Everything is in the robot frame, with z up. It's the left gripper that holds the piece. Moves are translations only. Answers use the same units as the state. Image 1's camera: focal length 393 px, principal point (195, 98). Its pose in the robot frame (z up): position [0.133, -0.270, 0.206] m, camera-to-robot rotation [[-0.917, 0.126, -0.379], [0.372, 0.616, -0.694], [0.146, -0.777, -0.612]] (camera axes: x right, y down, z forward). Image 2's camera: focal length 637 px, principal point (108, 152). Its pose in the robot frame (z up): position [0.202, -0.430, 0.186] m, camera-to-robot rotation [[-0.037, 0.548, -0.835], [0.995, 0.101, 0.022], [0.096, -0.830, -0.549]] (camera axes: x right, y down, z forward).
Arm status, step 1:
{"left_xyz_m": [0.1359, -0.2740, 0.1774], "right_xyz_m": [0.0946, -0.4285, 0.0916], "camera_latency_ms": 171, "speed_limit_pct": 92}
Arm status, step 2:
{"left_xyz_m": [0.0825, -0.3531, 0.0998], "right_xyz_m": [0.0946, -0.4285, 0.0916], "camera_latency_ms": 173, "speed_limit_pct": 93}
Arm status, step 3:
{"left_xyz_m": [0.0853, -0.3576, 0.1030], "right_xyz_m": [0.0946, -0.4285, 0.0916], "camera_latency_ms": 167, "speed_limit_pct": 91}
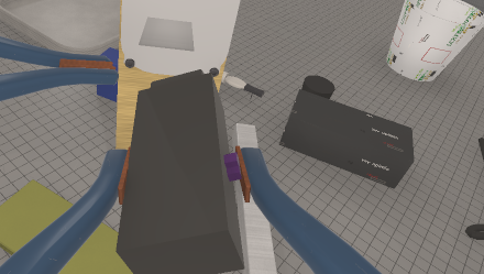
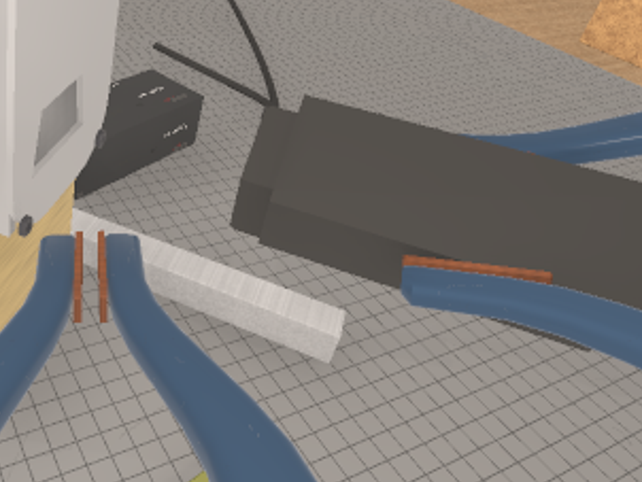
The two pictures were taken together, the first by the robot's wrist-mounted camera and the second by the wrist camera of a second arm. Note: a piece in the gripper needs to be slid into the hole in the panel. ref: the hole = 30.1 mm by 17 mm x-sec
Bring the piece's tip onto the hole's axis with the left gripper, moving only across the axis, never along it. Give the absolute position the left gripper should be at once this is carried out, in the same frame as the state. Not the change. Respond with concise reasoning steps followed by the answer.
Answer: Now at [0.0853, -0.3576, 0.1030]
Move by [0.0068, -0.0025, -0.0001]
x: 0.0853 + 0.0068 = 0.0921
y: -0.3576 - 0.0025 = -0.3601
z: 0.1030 - 0.0001 = 0.1029
So: [0.0921, -0.3601, 0.1029]
